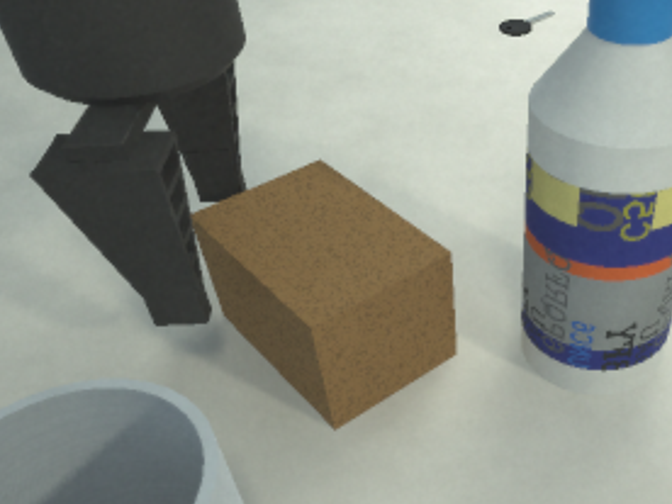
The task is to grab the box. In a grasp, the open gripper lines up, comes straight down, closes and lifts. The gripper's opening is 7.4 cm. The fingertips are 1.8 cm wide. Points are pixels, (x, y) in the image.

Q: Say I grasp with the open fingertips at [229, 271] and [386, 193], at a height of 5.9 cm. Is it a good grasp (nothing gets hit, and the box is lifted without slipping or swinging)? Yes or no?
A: No
